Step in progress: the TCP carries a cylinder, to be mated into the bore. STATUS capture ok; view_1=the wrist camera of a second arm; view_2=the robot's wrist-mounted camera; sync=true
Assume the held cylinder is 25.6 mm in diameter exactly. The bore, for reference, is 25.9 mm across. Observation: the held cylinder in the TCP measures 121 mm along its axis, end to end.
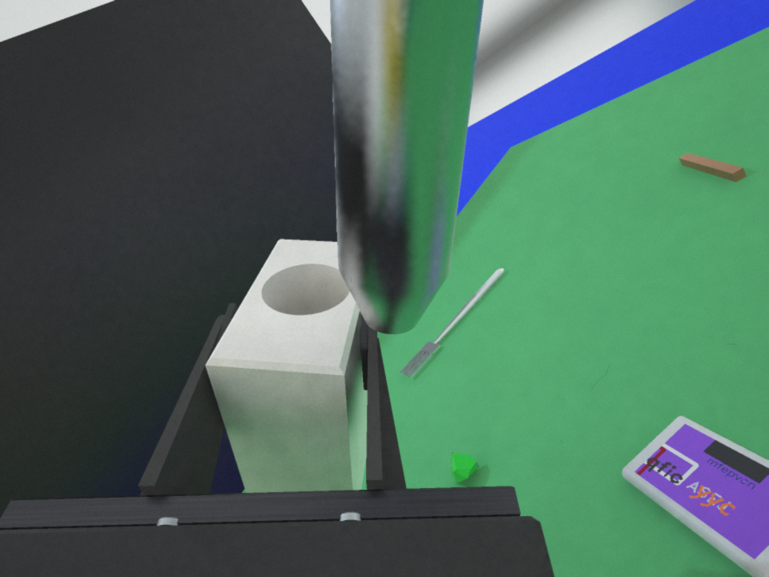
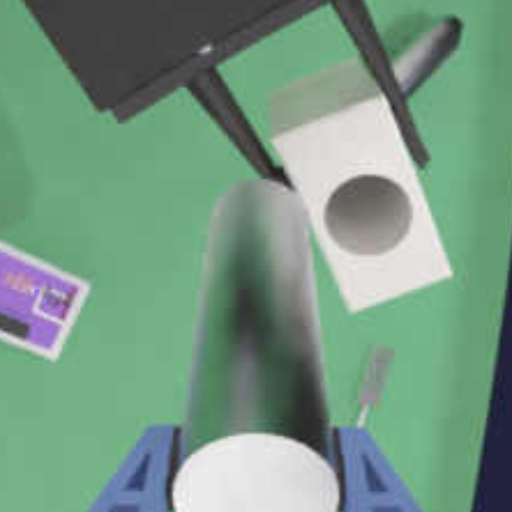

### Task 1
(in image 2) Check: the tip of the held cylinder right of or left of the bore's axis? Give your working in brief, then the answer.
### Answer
Tip at (259, 202), bore at (368, 216)
Gap along the axis ≈ 5.7 mm
Pushed straight in, it lands at (259, 196)
Its miss has a component of 104.0 px left
Scale that way ≈ 3.49 px/mm
Offset = 104.0 / 3.49 = 29.8 mm
=> left

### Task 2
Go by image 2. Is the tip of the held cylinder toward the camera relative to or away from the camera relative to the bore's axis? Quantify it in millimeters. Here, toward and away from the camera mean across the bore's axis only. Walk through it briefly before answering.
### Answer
Image 2: tip at (259, 202), bore at (368, 216)
Image 1: tip at (391, 317), bore at (306, 287)
Let g be the gap along the axis, d the offset away from image 2's camera, and s the offset to the right in image 2
s ≈ -29.8 mm
In image 2 it looks -13.9 mm out along the axis: 0.36 g + 0.92 d + 0.16 s = -13.9
In image 1 it looks -9.9 mm out along the axis: 0.82 g + 0.49 d + 0.28 s = -9.9
Solving: g = 5.3 mm, d = -12.0 mm
=> toward, 12.0 mm

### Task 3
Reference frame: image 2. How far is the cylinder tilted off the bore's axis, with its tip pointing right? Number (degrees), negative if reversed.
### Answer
+1

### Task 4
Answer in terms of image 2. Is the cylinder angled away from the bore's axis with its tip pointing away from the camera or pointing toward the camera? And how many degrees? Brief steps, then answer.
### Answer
Tip at (259, 202)
50 mm back along its center line: (258, 284)
If it were straight, that would be at (259, 274)
The difference has a component of 9.1 px away from the camera
At about 4.03 px/mm, that's 9.1 / 4.03 = 2.3 mm
Its rear end leans asin(2.3 / 50) = 3° that way, so its tip points toward the camera
=> toward, 3°

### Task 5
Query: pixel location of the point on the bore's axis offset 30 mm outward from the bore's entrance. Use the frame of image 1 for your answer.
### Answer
(294, 191)

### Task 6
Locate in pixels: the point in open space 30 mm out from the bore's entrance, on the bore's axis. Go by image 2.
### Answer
(382, 255)

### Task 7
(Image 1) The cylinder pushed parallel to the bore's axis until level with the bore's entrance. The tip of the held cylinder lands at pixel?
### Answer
(391, 334)
